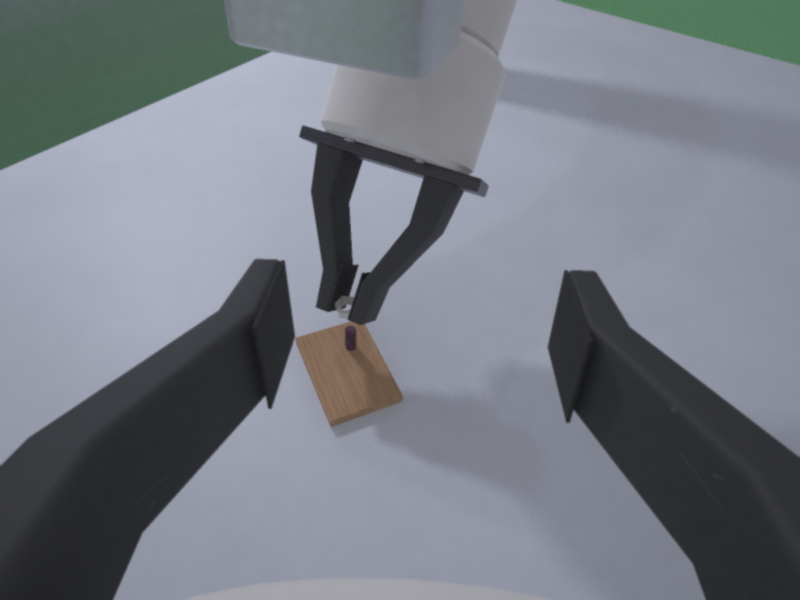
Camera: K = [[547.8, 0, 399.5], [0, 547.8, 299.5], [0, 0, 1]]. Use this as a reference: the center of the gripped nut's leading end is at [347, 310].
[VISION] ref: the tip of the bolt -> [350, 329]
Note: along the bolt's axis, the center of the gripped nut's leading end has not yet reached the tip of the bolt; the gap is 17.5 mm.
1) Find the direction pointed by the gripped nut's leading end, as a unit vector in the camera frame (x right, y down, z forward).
[-0.01, 0.56, 0.83]

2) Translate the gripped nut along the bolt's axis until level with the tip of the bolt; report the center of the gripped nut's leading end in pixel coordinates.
[347, 333]

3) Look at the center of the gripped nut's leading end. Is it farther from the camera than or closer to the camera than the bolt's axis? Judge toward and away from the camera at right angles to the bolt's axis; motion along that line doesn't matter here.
closer

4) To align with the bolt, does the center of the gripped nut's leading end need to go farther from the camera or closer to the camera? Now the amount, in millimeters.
farther, 2.7 mm

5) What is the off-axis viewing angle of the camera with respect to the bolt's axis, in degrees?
40 degrees

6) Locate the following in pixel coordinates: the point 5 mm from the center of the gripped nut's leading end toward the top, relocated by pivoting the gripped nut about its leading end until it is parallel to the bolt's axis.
[347, 303]

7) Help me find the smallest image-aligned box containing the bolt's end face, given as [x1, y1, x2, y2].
[344, 325, 356, 333]

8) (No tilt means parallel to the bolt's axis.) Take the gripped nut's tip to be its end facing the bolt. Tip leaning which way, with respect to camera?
Away from the camera.

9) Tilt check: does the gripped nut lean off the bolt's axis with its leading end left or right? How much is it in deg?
right, 3 degrees

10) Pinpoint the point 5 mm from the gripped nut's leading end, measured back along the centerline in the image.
[346, 304]

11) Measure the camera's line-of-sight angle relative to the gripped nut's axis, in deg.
34 degrees

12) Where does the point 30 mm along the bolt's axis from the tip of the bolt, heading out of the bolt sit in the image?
[349, 288]
